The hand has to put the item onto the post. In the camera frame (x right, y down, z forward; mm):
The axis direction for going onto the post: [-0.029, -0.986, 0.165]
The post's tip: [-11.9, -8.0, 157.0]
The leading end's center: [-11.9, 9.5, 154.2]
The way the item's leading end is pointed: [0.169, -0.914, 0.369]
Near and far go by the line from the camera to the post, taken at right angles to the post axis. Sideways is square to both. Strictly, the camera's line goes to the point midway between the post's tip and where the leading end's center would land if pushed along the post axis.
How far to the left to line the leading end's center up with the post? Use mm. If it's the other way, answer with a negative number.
-0.5
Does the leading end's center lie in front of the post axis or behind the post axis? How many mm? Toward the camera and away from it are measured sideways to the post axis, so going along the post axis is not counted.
Behind, 0.3 mm
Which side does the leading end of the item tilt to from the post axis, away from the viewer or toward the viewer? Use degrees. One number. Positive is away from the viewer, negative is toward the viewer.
11.7
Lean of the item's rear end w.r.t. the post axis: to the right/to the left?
Left
